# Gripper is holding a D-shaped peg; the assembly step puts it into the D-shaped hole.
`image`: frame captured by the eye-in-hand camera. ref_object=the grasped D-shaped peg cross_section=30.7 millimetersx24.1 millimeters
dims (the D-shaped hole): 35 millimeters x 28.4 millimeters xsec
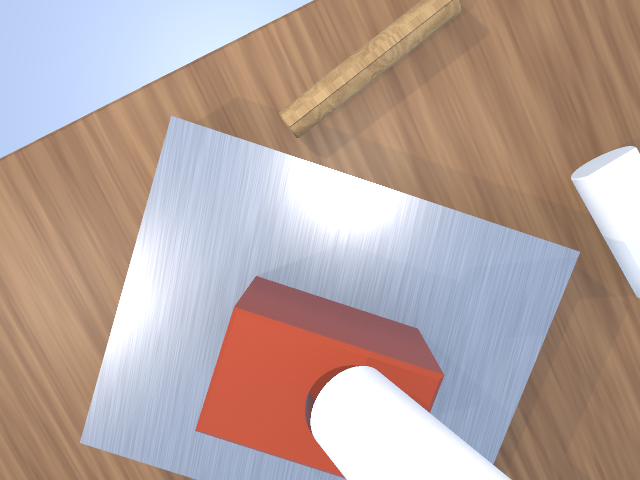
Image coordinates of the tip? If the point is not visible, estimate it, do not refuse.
[350, 407]
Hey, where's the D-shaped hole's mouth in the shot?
[352, 411]
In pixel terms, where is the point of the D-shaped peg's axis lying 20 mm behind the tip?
[385, 442]
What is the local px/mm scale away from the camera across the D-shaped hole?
2.6
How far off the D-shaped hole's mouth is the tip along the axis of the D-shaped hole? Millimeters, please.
14.3 mm
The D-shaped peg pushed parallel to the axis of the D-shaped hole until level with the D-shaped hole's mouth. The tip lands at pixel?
[349, 389]
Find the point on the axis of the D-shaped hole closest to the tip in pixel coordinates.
[354, 431]
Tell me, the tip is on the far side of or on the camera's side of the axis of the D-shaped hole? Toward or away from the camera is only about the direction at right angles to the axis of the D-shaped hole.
Camera's side
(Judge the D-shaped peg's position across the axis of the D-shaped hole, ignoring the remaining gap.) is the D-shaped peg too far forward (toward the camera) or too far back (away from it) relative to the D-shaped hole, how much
too far forward, 8.5 mm
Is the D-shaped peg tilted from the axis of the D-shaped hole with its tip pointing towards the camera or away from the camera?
Towards
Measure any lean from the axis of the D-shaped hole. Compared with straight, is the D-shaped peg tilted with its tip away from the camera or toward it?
It's tilted with its tip toward the camera.
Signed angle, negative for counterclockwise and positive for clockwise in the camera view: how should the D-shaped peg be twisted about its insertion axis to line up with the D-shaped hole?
19°
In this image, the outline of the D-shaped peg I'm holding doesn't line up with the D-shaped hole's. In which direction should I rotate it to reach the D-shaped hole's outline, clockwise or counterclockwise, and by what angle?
Clockwise, 19°.
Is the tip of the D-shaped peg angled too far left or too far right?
Too far left
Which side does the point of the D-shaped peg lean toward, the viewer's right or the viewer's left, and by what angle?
The viewer's left, 28°
